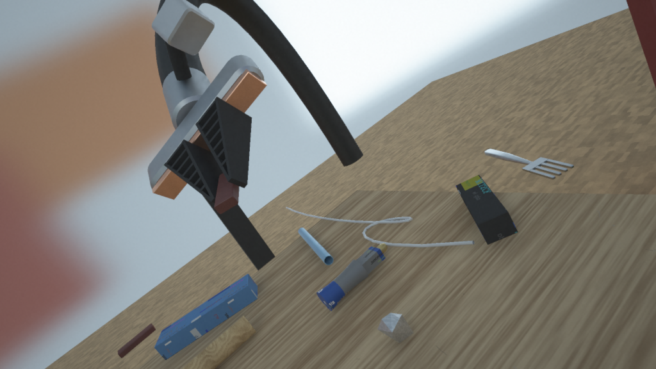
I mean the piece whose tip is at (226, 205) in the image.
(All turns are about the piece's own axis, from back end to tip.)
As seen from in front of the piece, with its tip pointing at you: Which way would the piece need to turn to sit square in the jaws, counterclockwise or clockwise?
counterclockwise
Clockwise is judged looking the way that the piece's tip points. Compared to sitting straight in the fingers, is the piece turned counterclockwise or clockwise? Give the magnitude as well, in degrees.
18° counterclockwise
